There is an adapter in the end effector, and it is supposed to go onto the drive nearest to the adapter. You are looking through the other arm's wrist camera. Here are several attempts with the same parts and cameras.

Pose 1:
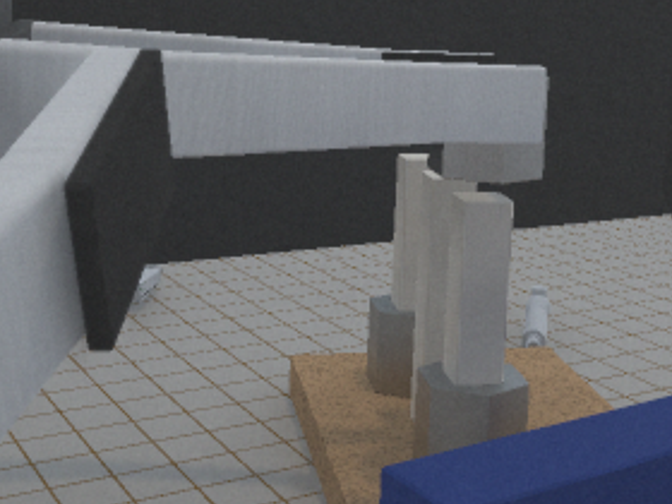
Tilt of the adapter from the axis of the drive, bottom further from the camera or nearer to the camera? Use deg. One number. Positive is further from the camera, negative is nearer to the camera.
0
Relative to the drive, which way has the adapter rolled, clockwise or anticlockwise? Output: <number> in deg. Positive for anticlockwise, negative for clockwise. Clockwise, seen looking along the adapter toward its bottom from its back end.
0
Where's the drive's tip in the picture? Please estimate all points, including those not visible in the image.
(482, 197)

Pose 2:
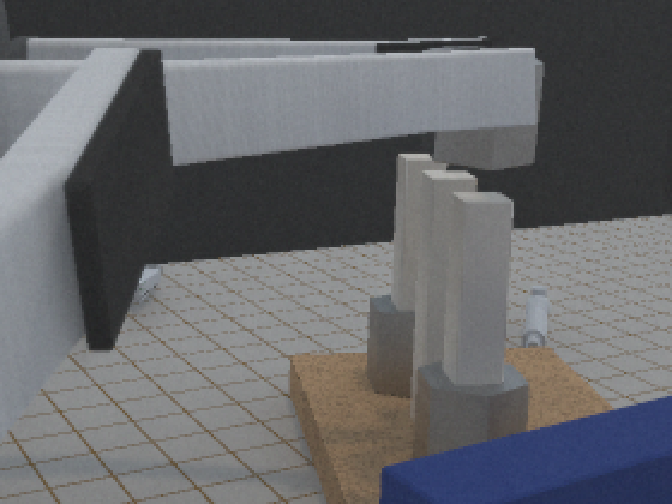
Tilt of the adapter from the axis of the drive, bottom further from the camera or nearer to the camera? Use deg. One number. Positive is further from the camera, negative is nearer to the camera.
+6
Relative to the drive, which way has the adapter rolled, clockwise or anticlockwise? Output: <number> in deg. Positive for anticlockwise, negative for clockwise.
-1
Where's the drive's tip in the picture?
(482, 197)

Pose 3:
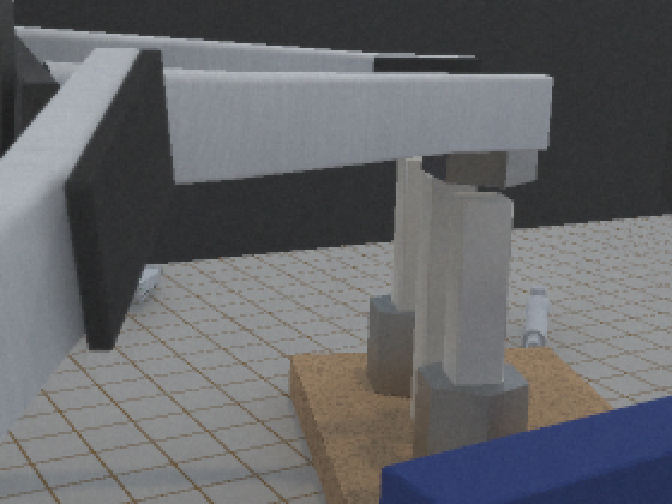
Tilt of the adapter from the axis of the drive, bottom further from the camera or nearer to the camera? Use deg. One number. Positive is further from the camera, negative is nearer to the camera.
+2
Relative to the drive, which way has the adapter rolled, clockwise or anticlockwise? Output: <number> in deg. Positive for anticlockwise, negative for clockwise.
+10
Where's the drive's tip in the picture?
(482, 197)

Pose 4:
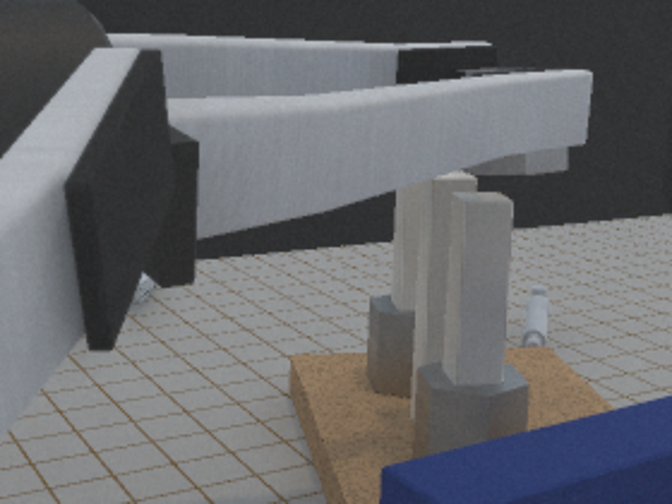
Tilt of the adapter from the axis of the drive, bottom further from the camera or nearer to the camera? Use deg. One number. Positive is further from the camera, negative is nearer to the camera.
-3
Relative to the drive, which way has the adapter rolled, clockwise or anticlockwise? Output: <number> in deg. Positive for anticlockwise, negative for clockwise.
-3
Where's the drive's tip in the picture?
(482, 197)

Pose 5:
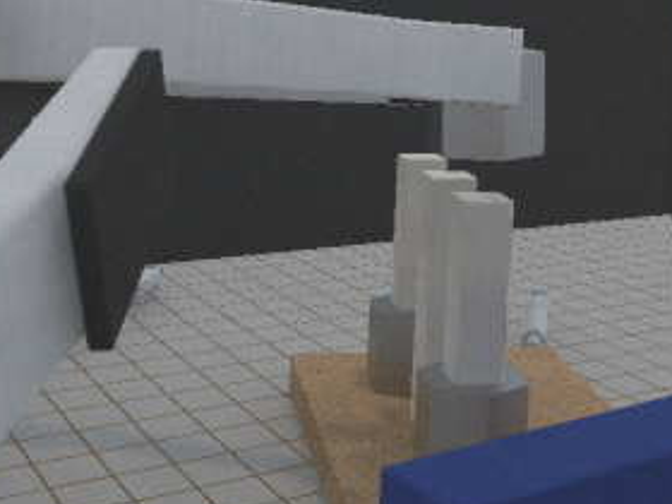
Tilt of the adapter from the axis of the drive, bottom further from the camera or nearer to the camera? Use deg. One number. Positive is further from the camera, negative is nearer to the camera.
+1
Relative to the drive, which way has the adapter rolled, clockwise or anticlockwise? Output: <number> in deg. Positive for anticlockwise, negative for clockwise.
0
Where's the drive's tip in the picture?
(482, 197)

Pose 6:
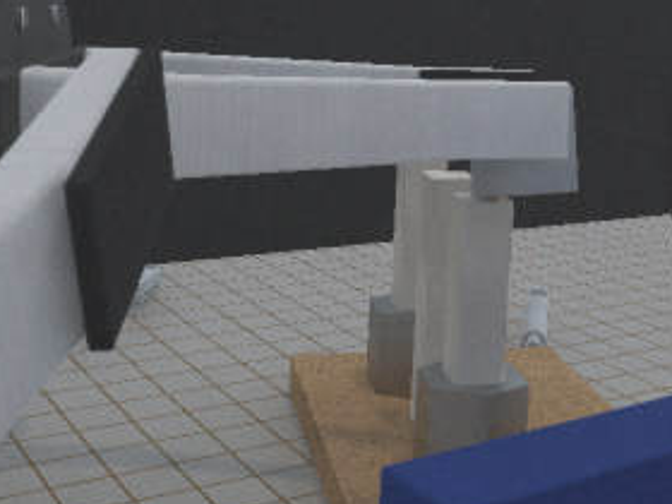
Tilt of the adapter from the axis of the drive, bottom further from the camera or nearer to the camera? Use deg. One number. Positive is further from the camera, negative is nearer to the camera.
-7
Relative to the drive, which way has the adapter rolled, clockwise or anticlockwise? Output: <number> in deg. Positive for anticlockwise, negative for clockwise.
-20
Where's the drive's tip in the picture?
(482, 197)
